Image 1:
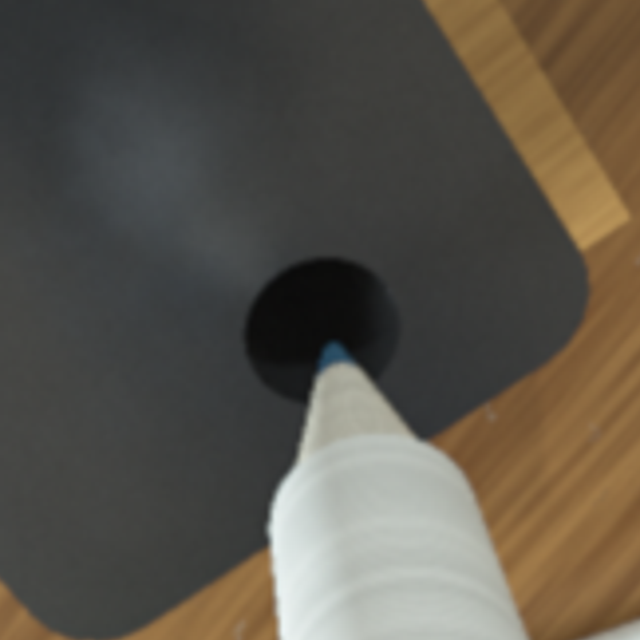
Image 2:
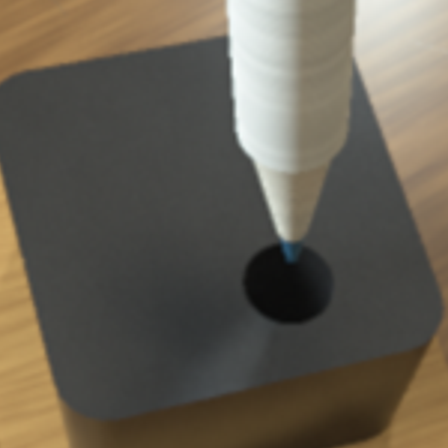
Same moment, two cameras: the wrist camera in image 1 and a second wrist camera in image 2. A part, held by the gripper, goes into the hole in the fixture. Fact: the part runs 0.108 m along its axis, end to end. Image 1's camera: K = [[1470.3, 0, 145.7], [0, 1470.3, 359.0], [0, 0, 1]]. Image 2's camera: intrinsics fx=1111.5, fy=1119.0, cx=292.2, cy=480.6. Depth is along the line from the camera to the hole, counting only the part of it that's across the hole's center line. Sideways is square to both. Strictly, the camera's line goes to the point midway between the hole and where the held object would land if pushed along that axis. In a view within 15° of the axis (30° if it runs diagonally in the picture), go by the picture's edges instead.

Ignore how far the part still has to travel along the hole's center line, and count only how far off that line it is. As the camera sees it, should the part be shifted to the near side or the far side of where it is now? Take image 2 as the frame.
the near side
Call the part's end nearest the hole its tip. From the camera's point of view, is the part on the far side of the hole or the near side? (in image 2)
The far side
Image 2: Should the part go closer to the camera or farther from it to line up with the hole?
Closer
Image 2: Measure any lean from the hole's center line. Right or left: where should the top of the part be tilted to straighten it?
right
